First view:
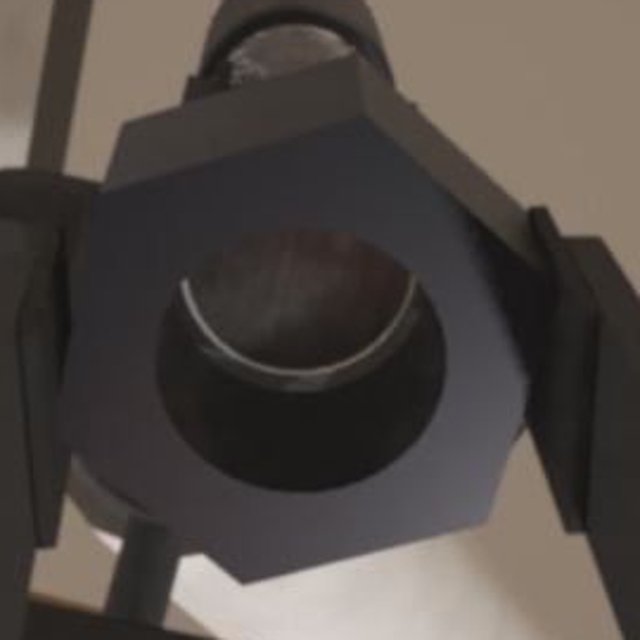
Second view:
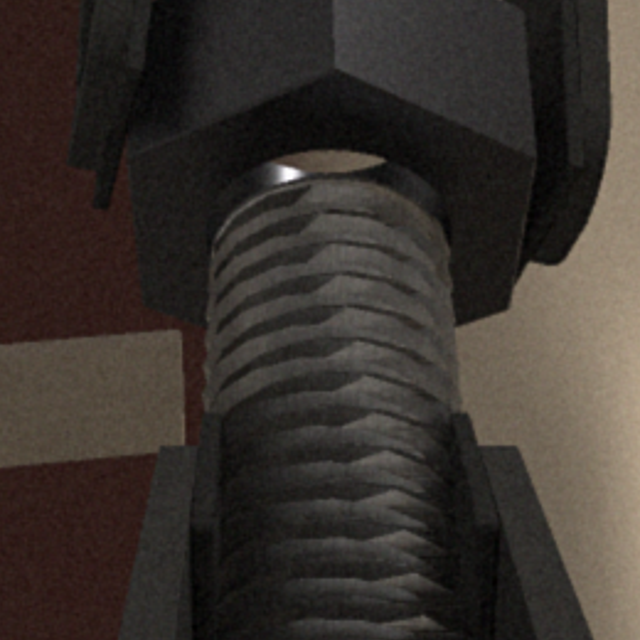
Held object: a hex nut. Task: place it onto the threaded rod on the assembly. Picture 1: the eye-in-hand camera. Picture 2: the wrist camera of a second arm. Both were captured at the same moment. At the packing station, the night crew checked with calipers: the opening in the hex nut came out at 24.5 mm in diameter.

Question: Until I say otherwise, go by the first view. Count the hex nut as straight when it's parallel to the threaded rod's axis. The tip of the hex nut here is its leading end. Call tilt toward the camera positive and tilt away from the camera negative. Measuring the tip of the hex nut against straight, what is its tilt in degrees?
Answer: +3.3°

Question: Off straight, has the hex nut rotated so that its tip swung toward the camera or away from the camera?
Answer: Toward the camera
